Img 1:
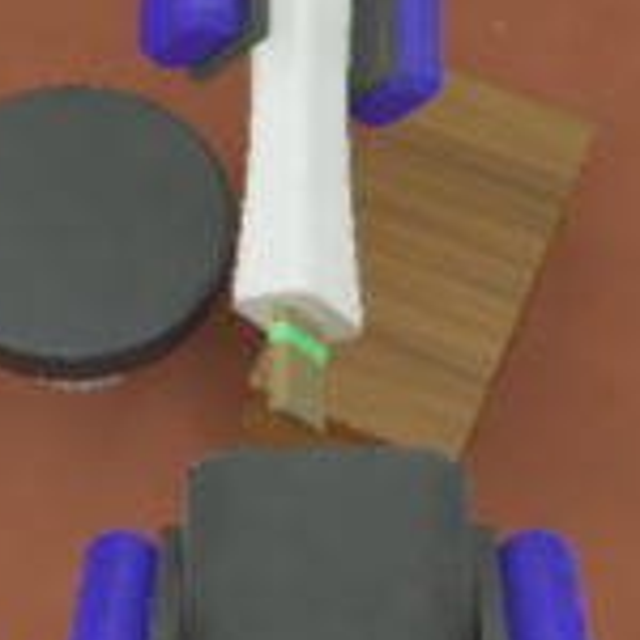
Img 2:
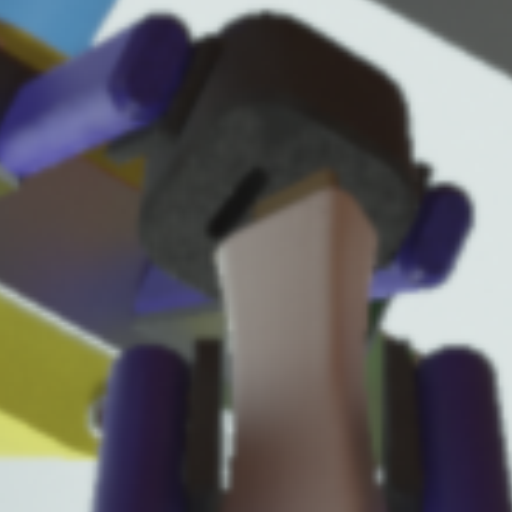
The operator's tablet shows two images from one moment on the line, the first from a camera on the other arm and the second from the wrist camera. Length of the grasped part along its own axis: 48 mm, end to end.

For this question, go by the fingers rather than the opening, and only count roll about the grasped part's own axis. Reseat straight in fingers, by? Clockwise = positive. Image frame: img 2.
+30°
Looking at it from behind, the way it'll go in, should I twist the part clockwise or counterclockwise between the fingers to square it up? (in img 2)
clockwise
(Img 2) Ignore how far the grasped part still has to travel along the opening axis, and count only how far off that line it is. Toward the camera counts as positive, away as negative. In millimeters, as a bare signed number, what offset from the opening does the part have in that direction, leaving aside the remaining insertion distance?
5.0
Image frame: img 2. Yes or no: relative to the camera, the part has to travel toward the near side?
No
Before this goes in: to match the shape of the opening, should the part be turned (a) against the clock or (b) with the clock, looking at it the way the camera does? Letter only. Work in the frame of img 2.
a
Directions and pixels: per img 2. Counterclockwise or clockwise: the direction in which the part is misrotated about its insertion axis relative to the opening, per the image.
clockwise
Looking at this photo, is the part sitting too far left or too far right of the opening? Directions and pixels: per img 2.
It's sitting too far right.
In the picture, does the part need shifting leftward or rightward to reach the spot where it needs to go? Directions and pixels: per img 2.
It needs shifting leftward.
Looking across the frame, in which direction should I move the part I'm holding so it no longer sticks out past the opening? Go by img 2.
To the left.
